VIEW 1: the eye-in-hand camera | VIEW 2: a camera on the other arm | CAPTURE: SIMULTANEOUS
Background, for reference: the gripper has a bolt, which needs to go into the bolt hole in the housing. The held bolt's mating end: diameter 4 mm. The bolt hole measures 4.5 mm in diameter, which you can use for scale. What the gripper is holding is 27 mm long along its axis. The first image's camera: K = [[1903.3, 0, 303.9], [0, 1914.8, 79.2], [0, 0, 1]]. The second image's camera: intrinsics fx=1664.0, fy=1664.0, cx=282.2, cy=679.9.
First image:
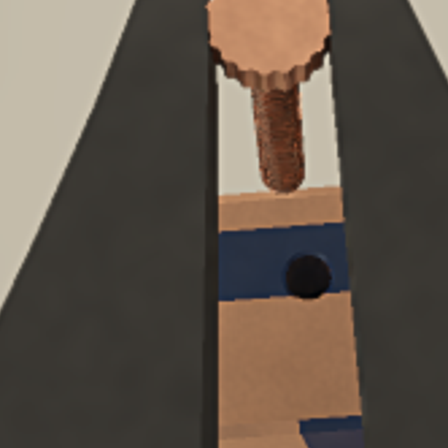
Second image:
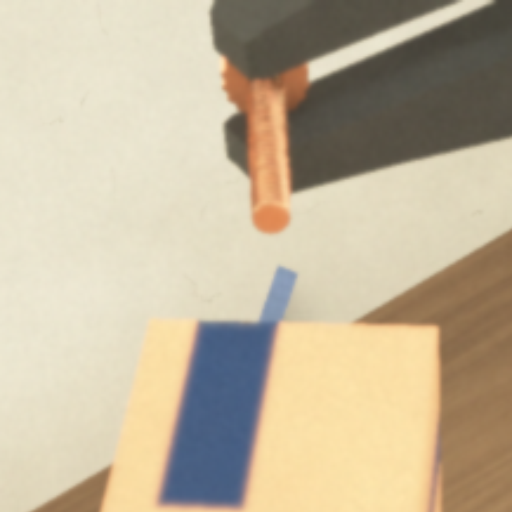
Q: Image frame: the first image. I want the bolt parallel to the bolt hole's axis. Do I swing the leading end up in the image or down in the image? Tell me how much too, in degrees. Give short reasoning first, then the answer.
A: Leading end at (283, 175)
20 mm back along its center line: (273, 64)
If it were straight, that would be at (260, 104)
The difference has a component of 41.5 px up in the image
At about 12.27 px/mm, that's 41.5 / 12.27 = 3.4 mm
Its rear end leans asin(3.4 / 20) = 10° that way, so its leading end points down in the image
Final answer: up, 10°
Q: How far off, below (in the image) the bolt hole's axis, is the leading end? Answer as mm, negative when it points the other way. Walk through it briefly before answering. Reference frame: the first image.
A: Leading end at (283, 175), bolt hole at (308, 276)
Gap along the axis ≈ 24.6 mm
Pushed straight in, it lands at (304, 242)
Its miss has a component of 34.4 px up in the image
Scale that way ≈ 9.91 px/mm
Offset = 34.4 / 9.91 = 3.5 mm
Final answer: -3.5
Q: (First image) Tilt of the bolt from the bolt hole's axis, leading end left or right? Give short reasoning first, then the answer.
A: Leading end at (283, 175)
20 mm back along its center line: (273, 64)
If it were straight, that would be at (260, 104)
The difference has a component of 12.4 px right
At about 12.81 px/mm, that's 12.4 / 12.81 = 1.0 mm
Its rear end leans asin(1.0 / 20) = 3° that way, so its leading end points left
Final answer: left
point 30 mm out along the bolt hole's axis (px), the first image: (281, 197)
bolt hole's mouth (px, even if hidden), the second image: (272, 403)
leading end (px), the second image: (271, 219)
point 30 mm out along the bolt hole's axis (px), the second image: (312, 184)
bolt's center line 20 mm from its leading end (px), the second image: (266, 102)
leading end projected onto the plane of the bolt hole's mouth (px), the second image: (234, 401)
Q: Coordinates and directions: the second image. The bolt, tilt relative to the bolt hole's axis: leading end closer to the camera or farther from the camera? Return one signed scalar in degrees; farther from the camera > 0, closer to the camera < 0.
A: -6
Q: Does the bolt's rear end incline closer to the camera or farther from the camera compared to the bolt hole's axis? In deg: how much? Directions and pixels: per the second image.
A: farther, 6°
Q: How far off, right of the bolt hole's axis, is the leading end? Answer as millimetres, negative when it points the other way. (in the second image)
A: -3.4
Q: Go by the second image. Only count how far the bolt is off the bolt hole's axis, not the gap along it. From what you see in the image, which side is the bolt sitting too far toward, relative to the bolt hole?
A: The left
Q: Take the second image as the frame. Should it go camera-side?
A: Yes.
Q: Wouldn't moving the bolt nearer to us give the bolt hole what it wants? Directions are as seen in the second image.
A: Yes
